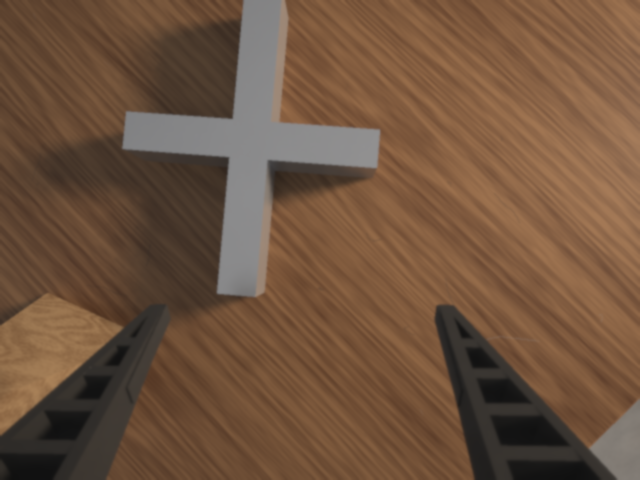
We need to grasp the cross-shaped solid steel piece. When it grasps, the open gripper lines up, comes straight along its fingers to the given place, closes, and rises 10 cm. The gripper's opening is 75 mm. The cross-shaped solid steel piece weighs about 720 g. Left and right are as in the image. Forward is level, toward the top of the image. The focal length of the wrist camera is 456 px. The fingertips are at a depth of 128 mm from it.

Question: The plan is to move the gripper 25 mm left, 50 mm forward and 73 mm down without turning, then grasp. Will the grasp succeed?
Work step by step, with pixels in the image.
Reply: Open fingertips: [174, 181] and [341, 180]
Their height above the table: 16 mm
Way in: clear.
The fingers overlap it by 13 mm from their tips.
Width at the pads: 17 mm
Once gripped, the pads press on it head-on.
Weight: about 720 g
Center of mass: [255, 146]
The pads can hold that.
Answer: Yes
